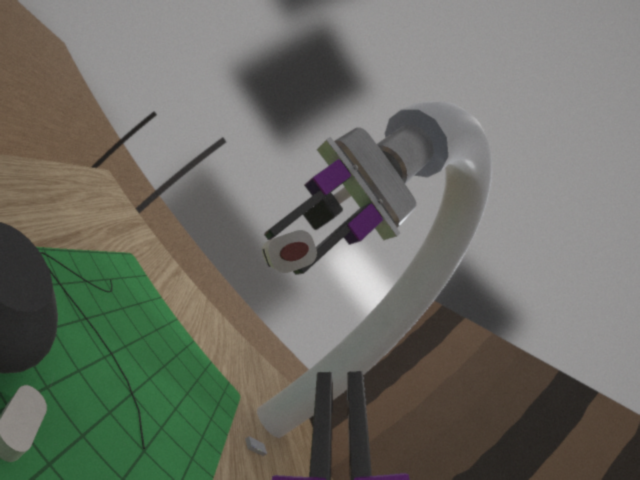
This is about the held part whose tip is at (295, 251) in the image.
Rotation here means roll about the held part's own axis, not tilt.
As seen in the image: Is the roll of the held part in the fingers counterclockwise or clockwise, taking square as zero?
clockwise
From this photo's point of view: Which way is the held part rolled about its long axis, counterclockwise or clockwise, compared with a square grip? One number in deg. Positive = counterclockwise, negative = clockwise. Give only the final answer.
-19.0
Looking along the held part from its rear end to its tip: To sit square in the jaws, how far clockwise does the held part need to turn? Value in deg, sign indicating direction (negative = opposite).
19.0
